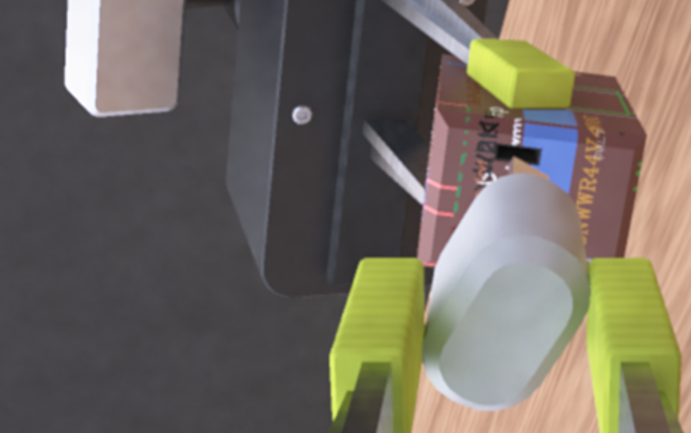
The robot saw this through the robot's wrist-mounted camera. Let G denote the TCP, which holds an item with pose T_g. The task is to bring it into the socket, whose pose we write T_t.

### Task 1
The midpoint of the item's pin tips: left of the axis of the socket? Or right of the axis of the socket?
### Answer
Left

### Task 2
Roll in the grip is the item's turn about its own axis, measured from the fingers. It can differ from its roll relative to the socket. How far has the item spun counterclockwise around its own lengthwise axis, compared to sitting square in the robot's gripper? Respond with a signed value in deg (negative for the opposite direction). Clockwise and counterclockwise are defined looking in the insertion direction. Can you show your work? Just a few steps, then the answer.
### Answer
Across its tip, its midline runs from [490, 192] to [525, 212]
Square in the fingers, that would run from [487, 202] to [528, 202]
So it's rolled about 30° clockwise
Answer: -30

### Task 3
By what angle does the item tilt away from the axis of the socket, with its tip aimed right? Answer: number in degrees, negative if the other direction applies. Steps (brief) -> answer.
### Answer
Tip at [508, 202]
30 mm back along its center line: [506, 297]
If it were straight, that would be at [517, 295]
The difference has a component of 11.7 px left
At about 7.96 px/mm, that's 11.7 / 7.96 = 1.5 mm
Its back end leans asin(1.5 / 30) = 3° that way, so its tip points right
Answer: 3

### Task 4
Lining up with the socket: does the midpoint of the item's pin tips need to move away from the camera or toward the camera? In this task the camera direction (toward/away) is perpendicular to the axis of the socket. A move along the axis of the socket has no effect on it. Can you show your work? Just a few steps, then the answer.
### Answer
Tip at [508, 202], socket at [513, 188]
Gap along the axis ≈ 20.5 mm
Pushed straight in, it lands at [503, 156]
Its miss has a component of 32.2 px toward the camera
Scale that way ≈ 5.34 px/mm
Offset = 32.2 / 5.34 = 6.0 mm
Answer: Away

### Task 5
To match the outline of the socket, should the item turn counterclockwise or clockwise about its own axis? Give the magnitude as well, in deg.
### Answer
Counterclockwise, 22°

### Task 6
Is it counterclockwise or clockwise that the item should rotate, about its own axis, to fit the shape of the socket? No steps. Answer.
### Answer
Counterclockwise

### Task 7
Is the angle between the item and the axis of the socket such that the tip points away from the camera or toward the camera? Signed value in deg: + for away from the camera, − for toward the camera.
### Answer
0

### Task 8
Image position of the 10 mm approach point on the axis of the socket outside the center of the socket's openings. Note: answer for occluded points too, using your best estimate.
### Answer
[515, 210]

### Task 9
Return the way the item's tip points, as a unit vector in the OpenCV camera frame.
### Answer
[0.01, -0.25, 0.97]

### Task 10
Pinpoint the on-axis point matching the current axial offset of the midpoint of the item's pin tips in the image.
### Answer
[518, 237]
